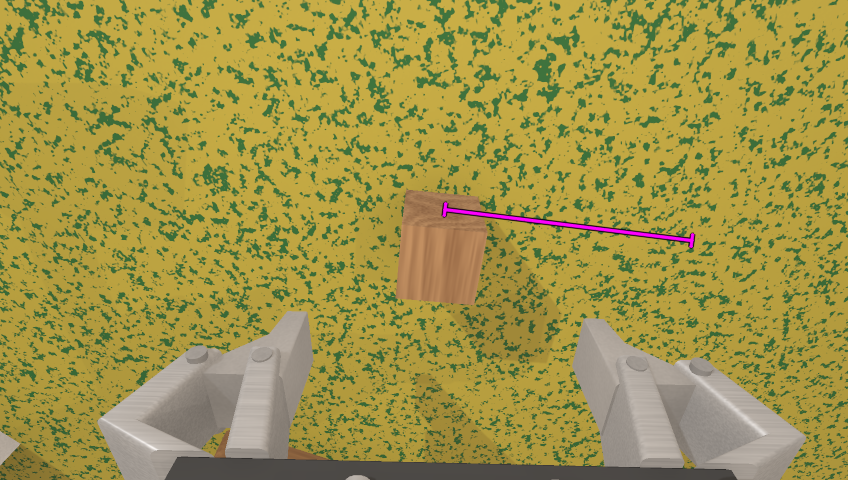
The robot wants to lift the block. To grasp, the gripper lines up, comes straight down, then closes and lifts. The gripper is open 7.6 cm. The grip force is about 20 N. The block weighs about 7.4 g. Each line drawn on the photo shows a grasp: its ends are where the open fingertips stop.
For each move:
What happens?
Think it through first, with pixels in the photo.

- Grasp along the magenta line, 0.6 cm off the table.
Open fingertips: [445, 209] and [691, 240]
Way in: a finger hits the block at [421, 264].
Answer: A finger hits the block on the way in.
